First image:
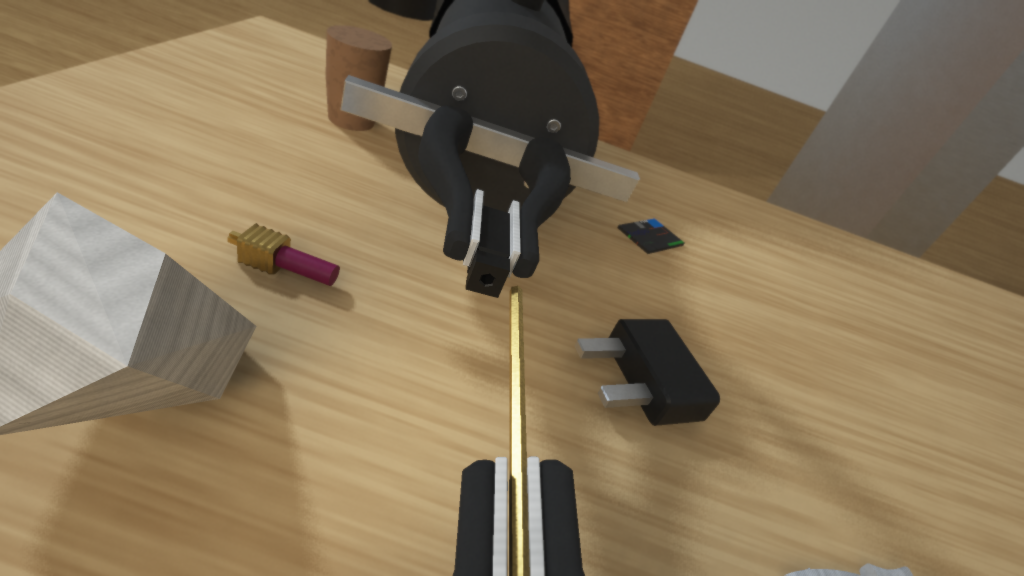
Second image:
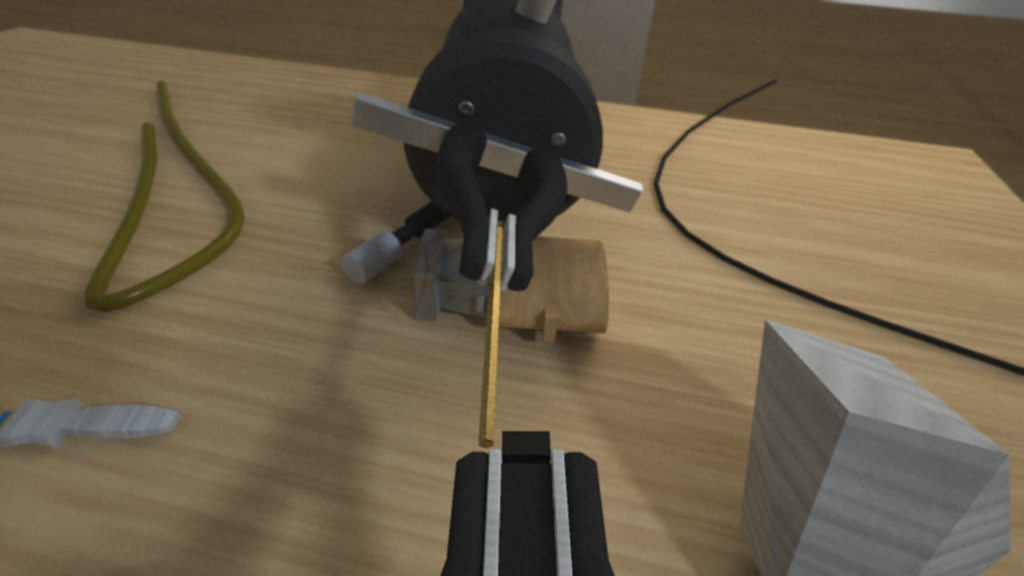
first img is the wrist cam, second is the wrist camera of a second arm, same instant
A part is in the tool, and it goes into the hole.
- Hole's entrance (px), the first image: [487, 280]
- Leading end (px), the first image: [515, 289]
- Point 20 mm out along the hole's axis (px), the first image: [484, 337]
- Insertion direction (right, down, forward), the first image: [0.00, -0.63, 0.78]
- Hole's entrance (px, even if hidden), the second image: [525, 445]
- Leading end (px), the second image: [485, 444]
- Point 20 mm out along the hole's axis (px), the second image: [525, 365]
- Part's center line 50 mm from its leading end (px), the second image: [495, 277]
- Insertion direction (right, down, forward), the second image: [-0.01, 0.64, -0.77]
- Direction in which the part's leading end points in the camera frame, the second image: [-0.01, 0.64, -0.77]
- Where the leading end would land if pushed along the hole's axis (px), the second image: [485, 446]
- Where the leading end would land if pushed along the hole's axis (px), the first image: [515, 288]

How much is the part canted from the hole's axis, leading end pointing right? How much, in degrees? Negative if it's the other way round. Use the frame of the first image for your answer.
0

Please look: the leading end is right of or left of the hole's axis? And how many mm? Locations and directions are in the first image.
Right, 7 mm

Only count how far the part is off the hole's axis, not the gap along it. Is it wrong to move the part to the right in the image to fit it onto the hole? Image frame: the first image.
Yes

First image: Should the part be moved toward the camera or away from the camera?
toward the camera

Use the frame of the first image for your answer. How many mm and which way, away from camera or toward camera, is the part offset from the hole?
3 mm away from the camera.
